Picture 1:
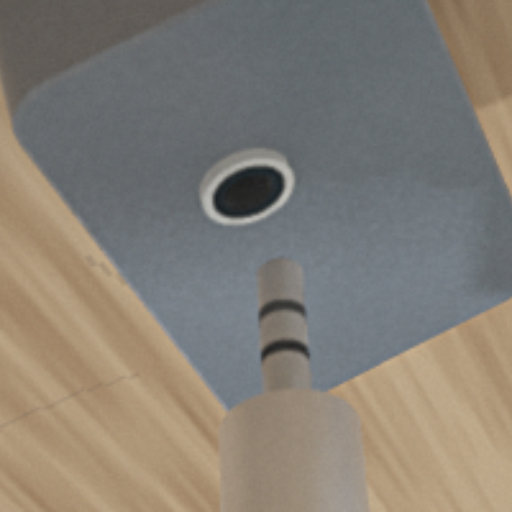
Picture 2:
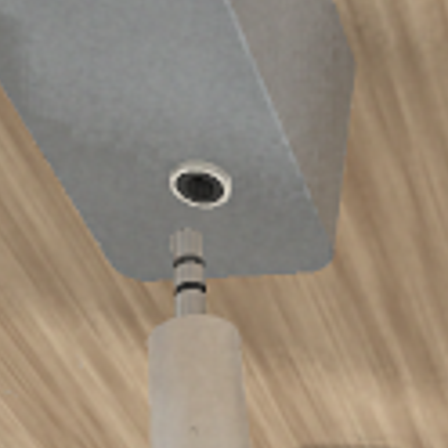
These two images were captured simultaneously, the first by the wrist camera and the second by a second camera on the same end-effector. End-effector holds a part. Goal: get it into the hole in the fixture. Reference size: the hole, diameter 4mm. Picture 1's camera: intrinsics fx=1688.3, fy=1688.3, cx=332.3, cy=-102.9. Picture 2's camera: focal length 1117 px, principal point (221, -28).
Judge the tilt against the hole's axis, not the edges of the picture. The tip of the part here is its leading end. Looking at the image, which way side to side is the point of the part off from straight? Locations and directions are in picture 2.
Left

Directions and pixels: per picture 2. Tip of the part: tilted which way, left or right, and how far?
14° to the left

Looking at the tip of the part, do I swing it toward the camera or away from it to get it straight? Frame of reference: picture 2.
Toward

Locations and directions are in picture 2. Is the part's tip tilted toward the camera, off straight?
No.

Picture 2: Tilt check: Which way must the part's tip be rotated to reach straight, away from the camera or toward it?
The tip must be rotated 2° toward the camera.
